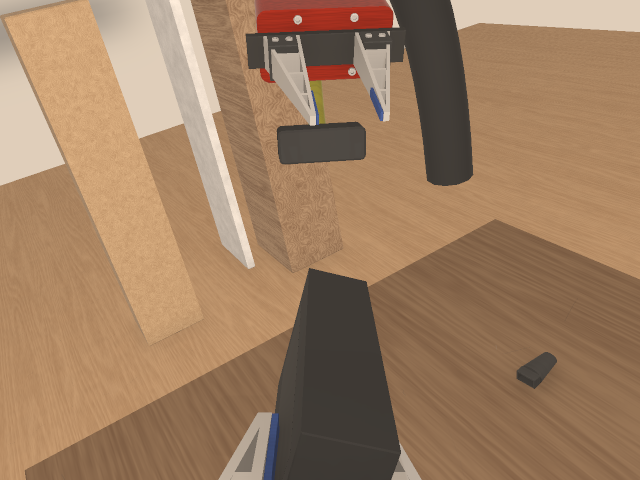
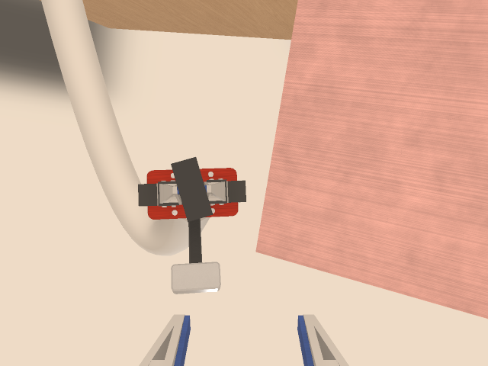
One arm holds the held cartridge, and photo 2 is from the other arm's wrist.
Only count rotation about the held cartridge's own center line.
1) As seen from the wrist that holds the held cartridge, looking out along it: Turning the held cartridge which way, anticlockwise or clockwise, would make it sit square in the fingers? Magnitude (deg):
Anticlockwise, 14°
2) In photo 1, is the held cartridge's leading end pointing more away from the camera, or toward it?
Away
